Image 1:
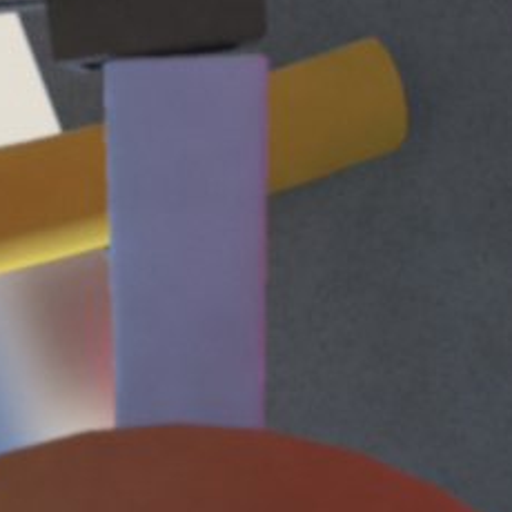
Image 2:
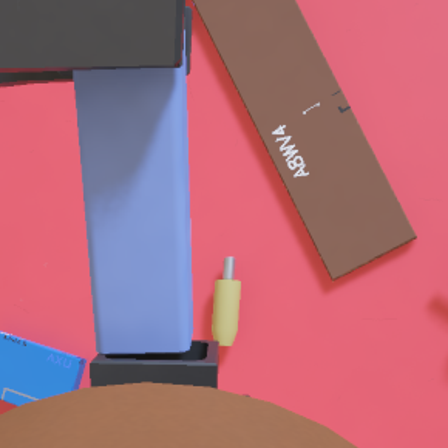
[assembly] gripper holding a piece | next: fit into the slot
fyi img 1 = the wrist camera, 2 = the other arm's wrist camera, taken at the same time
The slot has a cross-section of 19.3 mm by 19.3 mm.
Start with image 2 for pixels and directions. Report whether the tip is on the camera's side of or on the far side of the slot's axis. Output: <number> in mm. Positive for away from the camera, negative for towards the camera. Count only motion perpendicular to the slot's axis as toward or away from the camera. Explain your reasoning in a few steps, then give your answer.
Image 2: tip at (146,340), slot at (158,349)
Image 1: tip at (186,63), slot at (163,56)
Let g be the gap along the axis, d the offset away from image 2's camera, and s the offset to the right in image 2
s ≈ -2.4 mm
In image 2 it looks 1.8 mm out along the axis: 0.98 g + 0.19 d = 1.8
In image 1 it looks 2.5 mm across the axis (right is positive): 0.99 d + 0.13 s = 2.5
Solving: g = 1.3 mm, d = 2.8 mm
So: 2.8

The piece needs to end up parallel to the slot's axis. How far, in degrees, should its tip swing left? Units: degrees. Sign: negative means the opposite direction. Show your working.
Tip at (146,340)
30 mm back along its center line: (138,185)
If it were straight, that would be at (146,185)
The difference has a component of 7.7 px left
At about 5.31 px/mm, that's 7.7 / 5.31 = 1.5 mm
Its tail end leans asin(1.5 / 30) = 3° that way, so its tip points right
So: 3

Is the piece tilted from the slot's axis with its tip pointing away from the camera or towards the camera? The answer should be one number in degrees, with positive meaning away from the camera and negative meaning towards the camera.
6

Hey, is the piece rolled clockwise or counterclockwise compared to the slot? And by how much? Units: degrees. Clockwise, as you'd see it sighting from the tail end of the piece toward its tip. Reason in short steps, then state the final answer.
Across its tip, its midline runs from (102,341) to (191,339)
Matched to the slot, that would run from (102,342) to (191,339)
So it's rolled about 0°
So: 0 deg
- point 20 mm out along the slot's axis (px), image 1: (182,224)
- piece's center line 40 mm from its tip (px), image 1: (189,394)
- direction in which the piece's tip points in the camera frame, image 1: [-0.02, -0.96, -0.27]
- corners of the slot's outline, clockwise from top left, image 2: (117,340), (208,341), (206,360), (102,359)
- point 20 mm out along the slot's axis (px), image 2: (158,246)
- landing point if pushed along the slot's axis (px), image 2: (146,347)
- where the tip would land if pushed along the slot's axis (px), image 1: (185,52)

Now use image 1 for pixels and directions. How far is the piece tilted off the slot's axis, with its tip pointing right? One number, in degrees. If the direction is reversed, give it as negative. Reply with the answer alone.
6

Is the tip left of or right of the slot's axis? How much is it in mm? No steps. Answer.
right, 2.6 mm

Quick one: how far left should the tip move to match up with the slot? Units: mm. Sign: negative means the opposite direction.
2.6
